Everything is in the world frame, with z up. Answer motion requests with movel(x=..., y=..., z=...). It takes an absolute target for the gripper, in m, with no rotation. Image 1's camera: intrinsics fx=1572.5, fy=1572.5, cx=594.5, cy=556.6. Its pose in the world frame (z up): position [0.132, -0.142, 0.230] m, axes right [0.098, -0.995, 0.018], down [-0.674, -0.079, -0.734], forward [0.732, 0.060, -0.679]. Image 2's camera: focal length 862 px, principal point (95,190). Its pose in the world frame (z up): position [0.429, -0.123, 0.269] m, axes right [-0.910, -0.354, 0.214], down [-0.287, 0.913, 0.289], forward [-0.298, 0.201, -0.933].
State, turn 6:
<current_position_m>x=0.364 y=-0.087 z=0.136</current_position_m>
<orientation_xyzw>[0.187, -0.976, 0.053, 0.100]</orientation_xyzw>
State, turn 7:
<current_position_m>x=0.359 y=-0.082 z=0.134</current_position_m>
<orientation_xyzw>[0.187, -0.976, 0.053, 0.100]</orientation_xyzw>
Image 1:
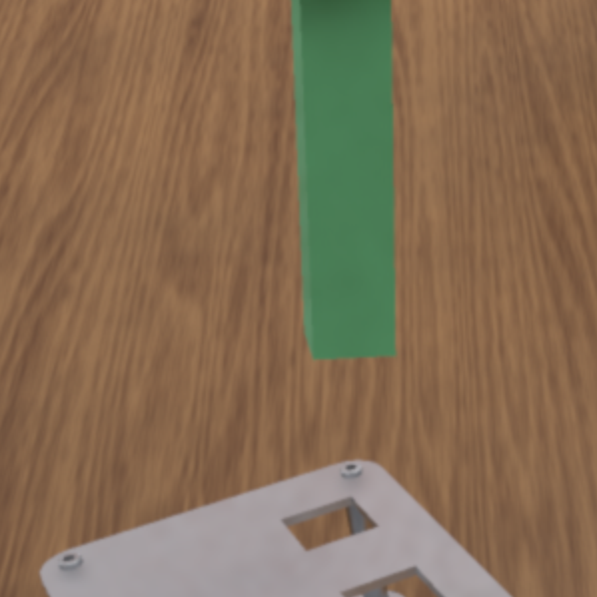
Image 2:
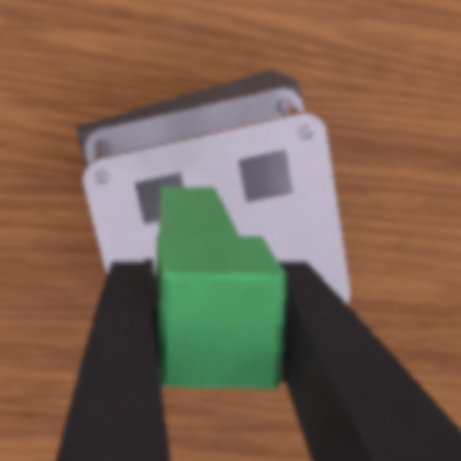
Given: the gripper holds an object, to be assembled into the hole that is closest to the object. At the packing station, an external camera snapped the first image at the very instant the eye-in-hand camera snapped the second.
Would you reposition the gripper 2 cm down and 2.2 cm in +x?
movel(x=0.381, y=-0.082, z=0.114)
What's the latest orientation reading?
[0.187, -0.976, 0.053, 0.100]
